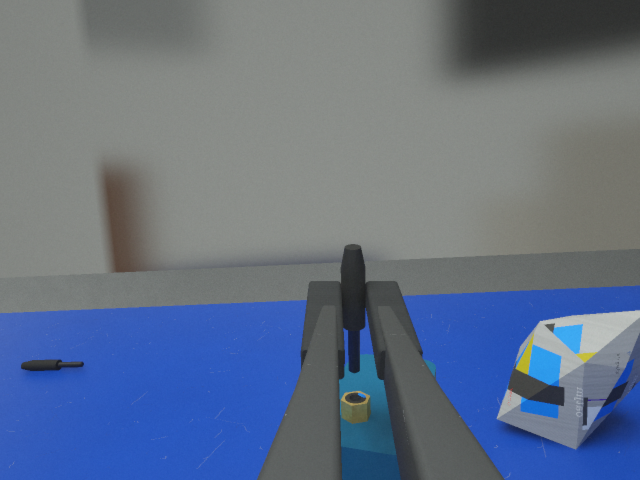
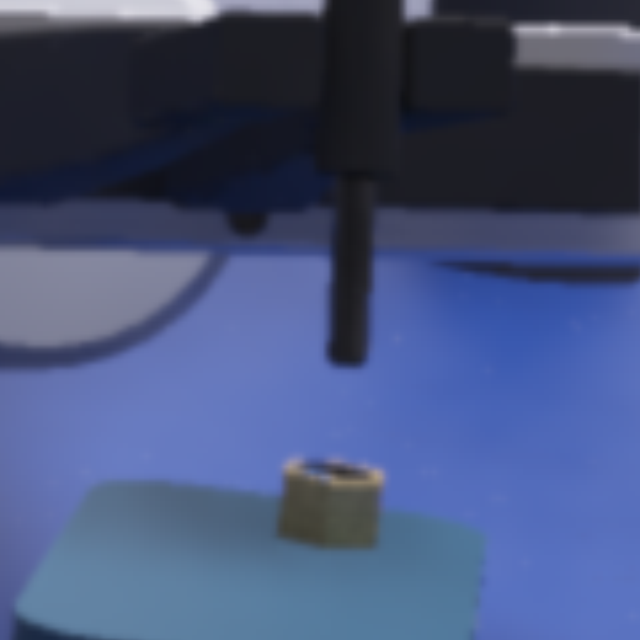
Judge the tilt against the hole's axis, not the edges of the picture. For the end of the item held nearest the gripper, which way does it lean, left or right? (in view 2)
left
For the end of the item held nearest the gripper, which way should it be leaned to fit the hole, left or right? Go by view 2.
right
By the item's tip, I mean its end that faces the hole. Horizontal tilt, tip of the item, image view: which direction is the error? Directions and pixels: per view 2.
Right
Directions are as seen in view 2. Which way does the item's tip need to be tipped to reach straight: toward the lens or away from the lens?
Away from the lens, by 11.5°.
